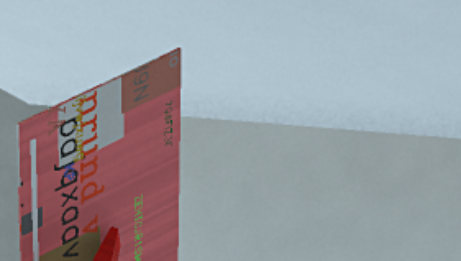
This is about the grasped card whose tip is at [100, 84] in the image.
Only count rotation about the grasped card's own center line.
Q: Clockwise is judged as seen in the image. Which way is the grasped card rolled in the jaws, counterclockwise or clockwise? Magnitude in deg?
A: Clockwise, 25.3 deg

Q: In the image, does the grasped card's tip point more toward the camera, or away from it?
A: Toward

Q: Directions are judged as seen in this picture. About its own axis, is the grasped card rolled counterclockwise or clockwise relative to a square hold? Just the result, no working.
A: Clockwise
